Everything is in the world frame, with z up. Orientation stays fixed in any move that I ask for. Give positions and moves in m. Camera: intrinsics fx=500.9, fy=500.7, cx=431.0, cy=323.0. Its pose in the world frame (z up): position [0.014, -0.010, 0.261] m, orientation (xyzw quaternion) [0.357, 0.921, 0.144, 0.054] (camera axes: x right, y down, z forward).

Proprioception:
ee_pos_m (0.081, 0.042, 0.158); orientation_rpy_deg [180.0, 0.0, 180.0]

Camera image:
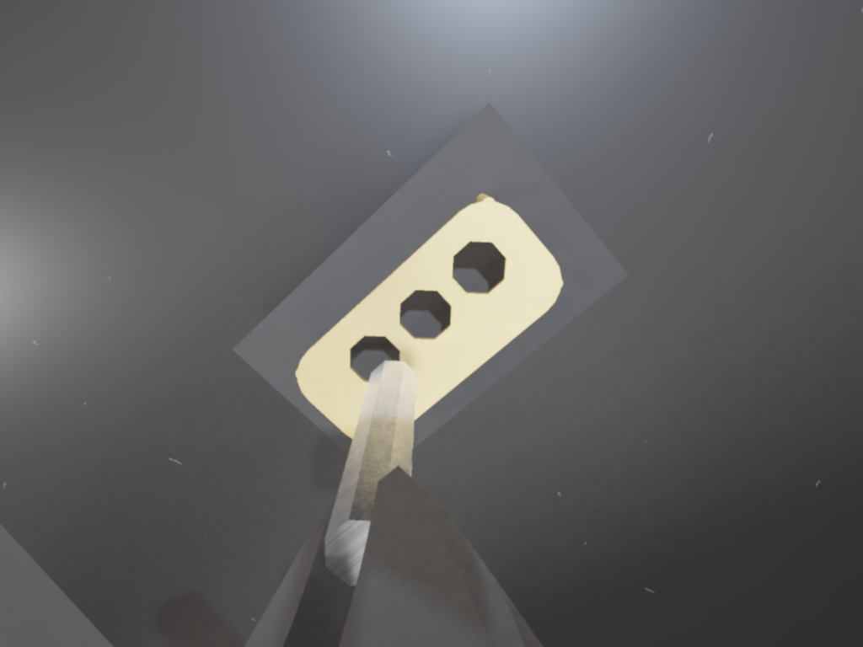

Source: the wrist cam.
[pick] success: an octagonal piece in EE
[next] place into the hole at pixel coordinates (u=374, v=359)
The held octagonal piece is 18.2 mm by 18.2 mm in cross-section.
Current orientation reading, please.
[180.0, 0.0, 180.0]

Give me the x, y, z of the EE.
(0.081, 0.042, 0.158)

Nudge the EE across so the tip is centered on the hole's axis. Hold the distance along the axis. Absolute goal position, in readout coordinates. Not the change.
(0.083, 0.032, 0.158)
